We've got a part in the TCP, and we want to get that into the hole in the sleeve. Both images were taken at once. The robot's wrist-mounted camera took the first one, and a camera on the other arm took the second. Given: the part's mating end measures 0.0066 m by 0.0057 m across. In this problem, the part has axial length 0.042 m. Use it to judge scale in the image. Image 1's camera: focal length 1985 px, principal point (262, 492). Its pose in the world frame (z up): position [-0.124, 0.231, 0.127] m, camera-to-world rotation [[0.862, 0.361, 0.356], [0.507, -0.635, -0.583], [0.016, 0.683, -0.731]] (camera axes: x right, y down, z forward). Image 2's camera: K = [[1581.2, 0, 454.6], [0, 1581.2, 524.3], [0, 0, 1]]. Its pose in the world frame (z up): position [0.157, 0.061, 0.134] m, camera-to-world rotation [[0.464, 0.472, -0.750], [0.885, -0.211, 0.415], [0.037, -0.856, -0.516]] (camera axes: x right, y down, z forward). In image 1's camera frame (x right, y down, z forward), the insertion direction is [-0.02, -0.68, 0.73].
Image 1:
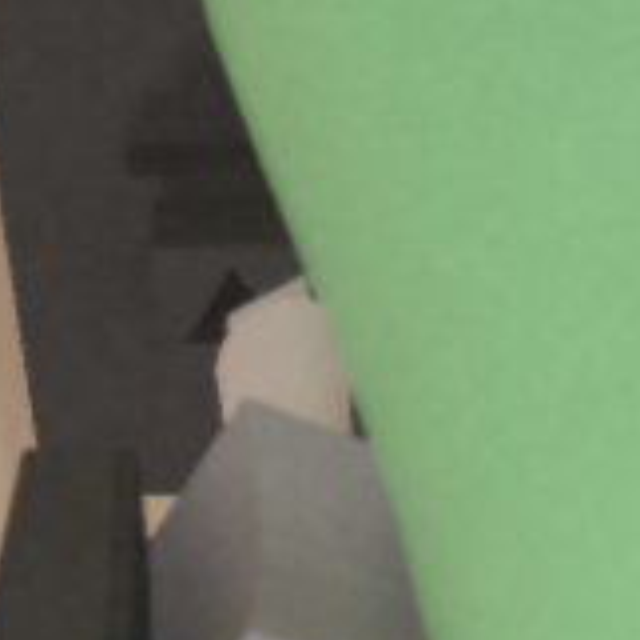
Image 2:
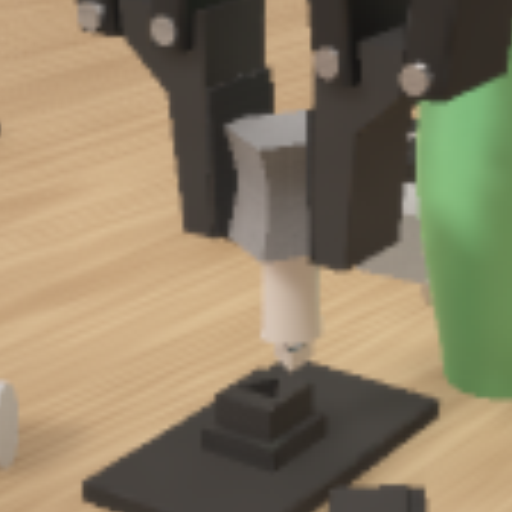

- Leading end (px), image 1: (282, 310)
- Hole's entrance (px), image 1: (235, 320)
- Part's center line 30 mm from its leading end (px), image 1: (295, 618)
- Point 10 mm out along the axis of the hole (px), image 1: (236, 408)
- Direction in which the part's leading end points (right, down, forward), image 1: [-0.02, -0.68, 0.73]
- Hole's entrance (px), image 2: (263, 387)
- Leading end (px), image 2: (292, 362)
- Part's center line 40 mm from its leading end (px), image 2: (289, 139)
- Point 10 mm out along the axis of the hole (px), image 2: (262, 334)
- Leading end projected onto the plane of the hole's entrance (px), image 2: (293, 383)
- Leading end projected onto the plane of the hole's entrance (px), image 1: (281, 275)
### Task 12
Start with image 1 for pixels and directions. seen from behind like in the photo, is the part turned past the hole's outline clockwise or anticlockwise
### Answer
clockwise
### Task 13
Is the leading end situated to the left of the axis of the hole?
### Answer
No
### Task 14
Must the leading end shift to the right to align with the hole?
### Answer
No
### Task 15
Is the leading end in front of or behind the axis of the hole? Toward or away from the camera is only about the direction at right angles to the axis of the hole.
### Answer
In front
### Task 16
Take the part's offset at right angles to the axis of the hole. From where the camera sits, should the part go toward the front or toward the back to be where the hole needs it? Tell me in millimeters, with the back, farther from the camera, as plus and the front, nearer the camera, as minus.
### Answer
+4.0 mm
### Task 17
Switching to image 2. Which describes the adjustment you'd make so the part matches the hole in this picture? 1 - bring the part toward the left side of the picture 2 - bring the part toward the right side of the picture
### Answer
1
